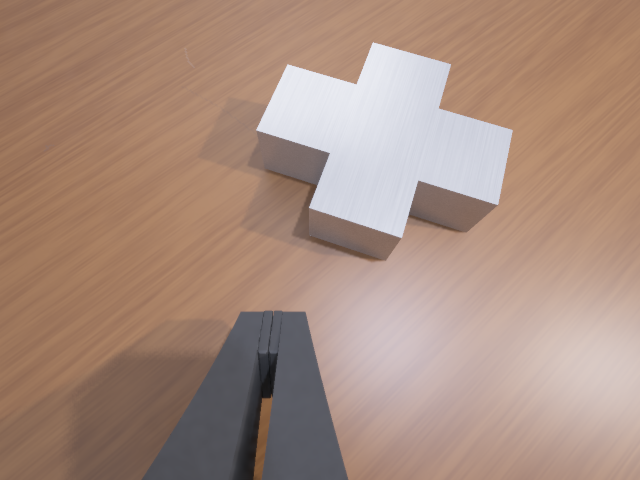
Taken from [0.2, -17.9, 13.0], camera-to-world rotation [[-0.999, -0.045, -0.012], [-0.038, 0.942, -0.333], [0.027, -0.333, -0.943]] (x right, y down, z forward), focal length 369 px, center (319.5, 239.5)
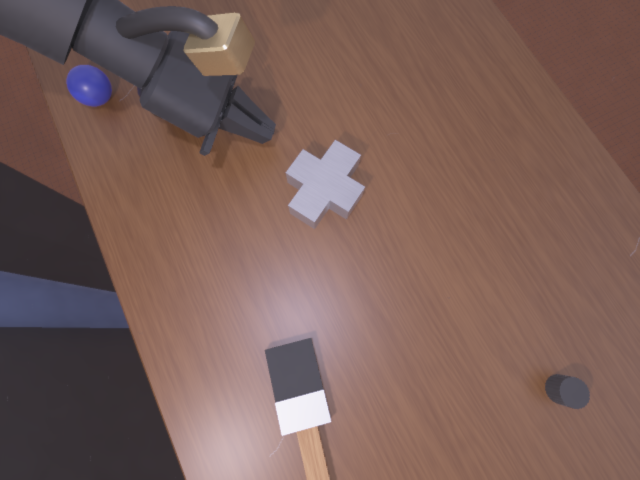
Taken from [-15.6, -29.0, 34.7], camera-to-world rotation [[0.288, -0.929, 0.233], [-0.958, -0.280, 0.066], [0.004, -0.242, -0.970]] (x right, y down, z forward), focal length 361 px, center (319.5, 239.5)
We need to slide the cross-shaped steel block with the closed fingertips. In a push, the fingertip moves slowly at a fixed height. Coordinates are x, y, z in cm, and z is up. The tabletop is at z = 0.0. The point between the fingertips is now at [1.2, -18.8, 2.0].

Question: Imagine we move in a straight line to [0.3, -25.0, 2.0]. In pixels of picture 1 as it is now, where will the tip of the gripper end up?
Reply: [317, 151]

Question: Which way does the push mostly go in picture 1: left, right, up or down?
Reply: up

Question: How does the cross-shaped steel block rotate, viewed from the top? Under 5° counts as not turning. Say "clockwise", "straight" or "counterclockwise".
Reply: clockwise

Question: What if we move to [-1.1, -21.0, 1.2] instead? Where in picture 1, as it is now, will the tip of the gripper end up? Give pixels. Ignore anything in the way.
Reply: [352, 272]

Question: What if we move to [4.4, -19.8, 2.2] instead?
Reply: [169, 294]

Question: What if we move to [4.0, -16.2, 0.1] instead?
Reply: [183, 422]
